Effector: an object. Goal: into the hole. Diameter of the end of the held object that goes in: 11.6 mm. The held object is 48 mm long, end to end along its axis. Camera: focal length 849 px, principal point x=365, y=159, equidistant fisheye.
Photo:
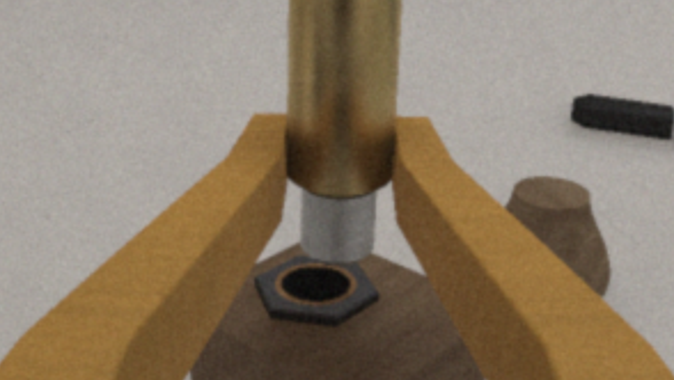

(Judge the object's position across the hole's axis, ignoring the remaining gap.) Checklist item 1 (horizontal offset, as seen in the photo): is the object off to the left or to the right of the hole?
Right

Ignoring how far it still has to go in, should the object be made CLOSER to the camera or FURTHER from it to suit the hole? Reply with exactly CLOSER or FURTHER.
FURTHER

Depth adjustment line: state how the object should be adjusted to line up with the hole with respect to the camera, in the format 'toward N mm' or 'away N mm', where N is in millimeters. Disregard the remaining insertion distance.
away 6.3 mm

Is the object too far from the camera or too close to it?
Too close to the camera, by 6.3 mm.
